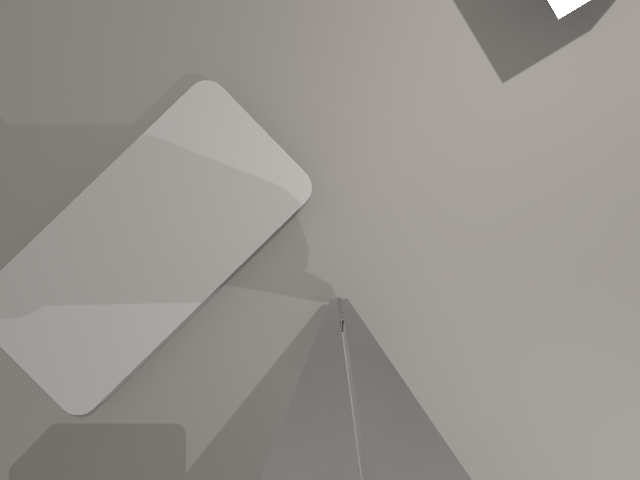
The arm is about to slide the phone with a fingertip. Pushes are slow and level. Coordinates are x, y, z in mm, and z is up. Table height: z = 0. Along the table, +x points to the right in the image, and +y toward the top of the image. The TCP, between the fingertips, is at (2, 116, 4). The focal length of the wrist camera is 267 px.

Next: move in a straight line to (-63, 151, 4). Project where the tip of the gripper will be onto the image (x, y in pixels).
(198, 228)

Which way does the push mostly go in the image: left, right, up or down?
left

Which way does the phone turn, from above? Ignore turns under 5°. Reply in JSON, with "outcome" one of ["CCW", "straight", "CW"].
{"outcome": "CCW"}
